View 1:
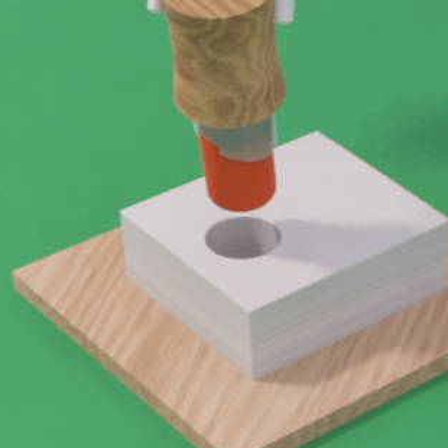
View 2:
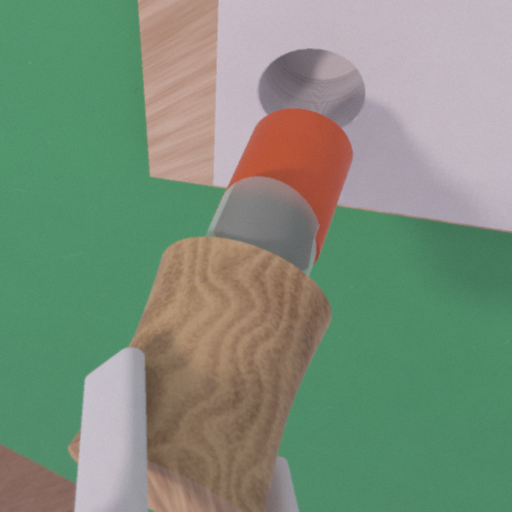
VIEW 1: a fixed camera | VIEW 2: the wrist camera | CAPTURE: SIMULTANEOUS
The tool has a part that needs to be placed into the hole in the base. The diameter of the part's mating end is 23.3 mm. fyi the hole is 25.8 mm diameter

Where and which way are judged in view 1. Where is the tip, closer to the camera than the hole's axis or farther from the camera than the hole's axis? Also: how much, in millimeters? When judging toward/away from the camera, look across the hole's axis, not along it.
Farther, 0.3 mm
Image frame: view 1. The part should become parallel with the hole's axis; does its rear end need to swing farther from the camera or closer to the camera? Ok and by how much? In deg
Farther, 10°
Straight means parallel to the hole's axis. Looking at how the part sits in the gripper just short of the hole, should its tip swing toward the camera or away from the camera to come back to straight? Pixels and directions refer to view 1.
Its tip should swing 10° toward the camera.
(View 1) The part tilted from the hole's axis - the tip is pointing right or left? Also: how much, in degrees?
Right, 3°
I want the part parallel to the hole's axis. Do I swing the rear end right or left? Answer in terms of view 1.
Right
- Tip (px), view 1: (242, 189)
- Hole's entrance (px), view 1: (243, 236)
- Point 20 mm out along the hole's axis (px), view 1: (240, 186)
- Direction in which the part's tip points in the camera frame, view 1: [-0.02, 0.64, 0.77]
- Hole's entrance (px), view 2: (310, 95)
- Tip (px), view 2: (302, 144)
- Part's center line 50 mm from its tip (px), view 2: (229, 325)
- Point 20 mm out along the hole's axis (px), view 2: (299, 147)
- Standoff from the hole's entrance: 18.7 mm
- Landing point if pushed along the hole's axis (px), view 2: (312, 95)
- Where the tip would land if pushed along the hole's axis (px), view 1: (244, 236)
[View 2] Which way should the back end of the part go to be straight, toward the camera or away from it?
Toward the camera, by 7°.
